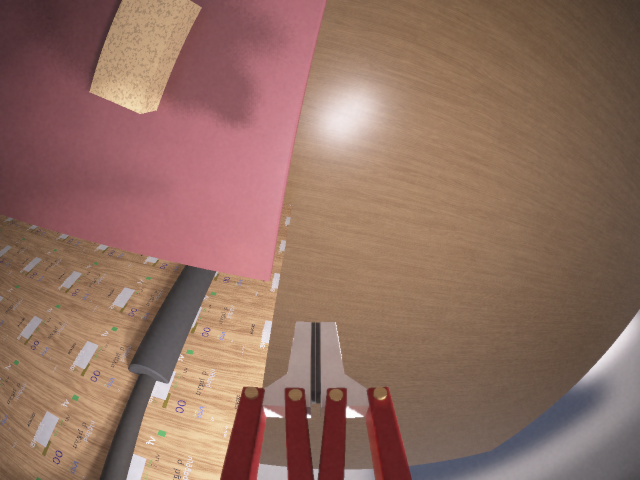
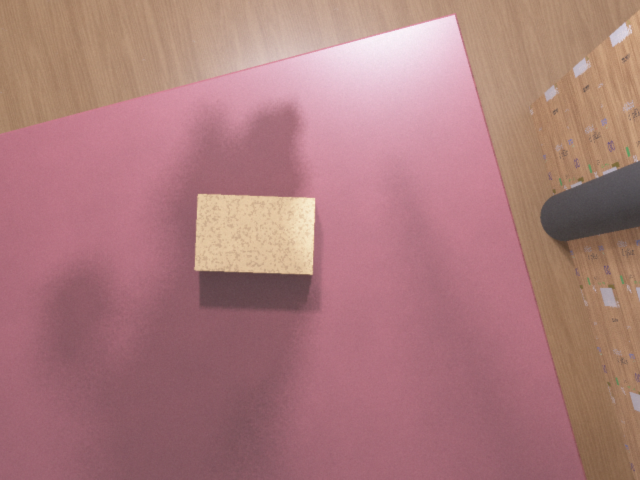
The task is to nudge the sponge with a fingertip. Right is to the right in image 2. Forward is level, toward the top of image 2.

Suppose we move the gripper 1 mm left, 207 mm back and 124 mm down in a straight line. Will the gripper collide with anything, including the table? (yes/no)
no
